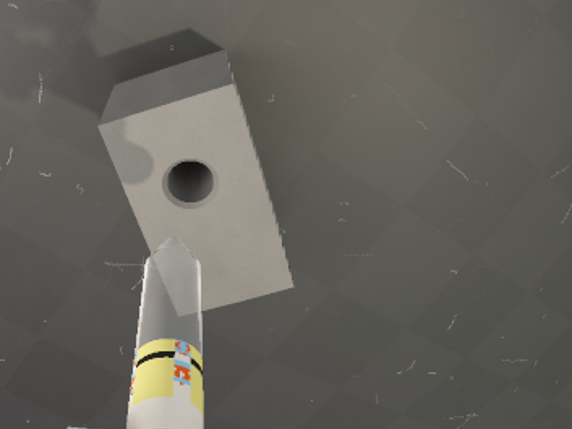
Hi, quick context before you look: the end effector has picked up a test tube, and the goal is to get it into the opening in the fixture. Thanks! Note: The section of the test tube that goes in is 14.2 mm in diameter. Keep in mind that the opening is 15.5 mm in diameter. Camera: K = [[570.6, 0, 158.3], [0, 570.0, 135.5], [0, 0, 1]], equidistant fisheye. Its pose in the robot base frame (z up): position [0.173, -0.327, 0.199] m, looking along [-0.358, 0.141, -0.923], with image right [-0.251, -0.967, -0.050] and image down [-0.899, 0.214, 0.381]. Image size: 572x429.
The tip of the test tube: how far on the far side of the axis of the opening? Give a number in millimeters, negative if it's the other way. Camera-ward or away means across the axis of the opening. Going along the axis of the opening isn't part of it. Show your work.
Tip at (173, 241), opening at (190, 184)
Gap along the axis ≈ 32.7 mm
Pushed straight in, it lands at (176, 187)
Its miss has a component of 3.1 px to the far side
Scale that way ≈ 2.72 px/mm
Offset = 3.1 / 2.72 = 1.1 mm
Final answer: 1.1
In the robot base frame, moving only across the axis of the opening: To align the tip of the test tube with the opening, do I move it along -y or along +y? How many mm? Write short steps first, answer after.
Move right ≈ 4.5 mm, along [-0.25, -0.97, 0.00]
Move to the far side ≈ -1.1 mm, along [-0.97, 0.25, 0.00]
y: 4.5 × -0.97 + -1.1 × 0.25 = -4.6 mm
Final answer: 4.6 mm -y
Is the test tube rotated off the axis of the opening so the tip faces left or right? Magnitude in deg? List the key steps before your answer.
Tip at (173, 241)
50 mm back along its center line: (167, 375)
If it were straight, that would be at (166, 373)
The difference has a component of 0.7 px right
At about 4.92 px/mm, that's 0.7 / 4.92 = 0.1 mm
Its back end leans asin(0.1 / 50) = 0° that way
Final answer: 0°
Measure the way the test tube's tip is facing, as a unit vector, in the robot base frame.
[0.01, 0.00, -1.00]
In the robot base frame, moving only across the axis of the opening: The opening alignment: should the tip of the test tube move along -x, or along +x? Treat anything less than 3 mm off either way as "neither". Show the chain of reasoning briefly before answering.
Move right ≈ 4.5 mm, along [-0.25, -0.97, 0.00]
Move to the far side ≈ -1.1 mm, along [-0.97, 0.25, 0.00]
x: 4.5 × -0.25 + -1.1 × -0.97 = -0.1 mm
Final answer: neither
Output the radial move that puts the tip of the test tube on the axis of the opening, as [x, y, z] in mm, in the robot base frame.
[-0.1, -4.7, 0.0]
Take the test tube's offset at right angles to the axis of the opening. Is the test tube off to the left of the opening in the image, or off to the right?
It's off to the left.
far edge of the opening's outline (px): (189, 204)
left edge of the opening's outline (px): (166, 183)
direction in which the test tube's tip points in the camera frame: [0.05, -0.39, 0.92]
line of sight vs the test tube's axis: 34°
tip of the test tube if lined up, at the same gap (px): (190, 238)
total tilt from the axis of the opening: 1°
